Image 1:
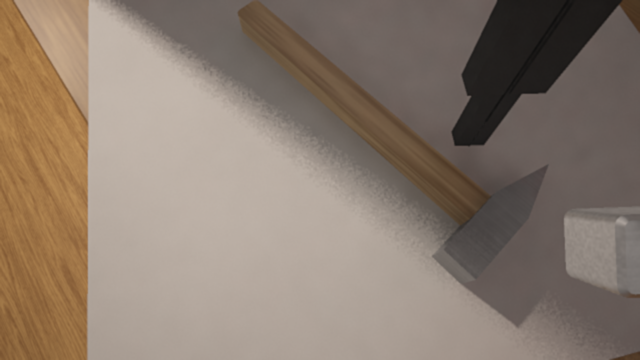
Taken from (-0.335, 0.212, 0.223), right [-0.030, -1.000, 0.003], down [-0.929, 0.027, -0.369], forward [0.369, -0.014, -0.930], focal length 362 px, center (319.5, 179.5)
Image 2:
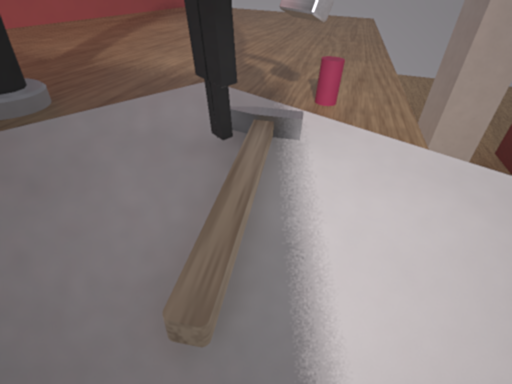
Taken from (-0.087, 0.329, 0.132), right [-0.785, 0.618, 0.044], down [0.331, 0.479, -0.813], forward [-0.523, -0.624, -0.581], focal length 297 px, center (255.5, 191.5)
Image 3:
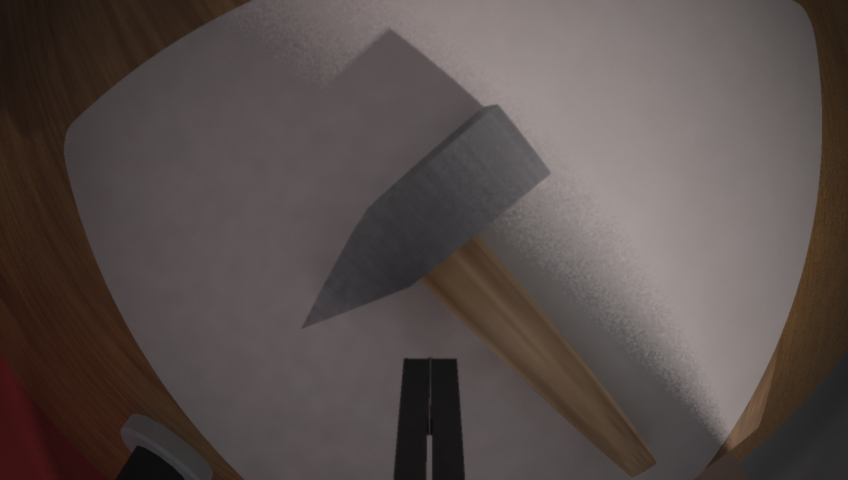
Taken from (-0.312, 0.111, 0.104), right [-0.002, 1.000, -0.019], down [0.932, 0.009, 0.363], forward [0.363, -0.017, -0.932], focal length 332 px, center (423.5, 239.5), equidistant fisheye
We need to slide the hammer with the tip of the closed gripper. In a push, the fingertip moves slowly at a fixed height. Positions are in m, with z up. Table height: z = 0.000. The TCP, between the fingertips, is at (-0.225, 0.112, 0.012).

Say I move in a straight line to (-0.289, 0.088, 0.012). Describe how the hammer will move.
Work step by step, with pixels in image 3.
The push goes from (430, 367) to (351, 198).
In image 3, it goes mostly up.
The center of mass is at (458, 255).
The push's line passes left of the center of mass.
Pushing up, left of the center of mass, turns it clockwise.
Answer: It slides, and turns clockwise by about 35° (seen from above).
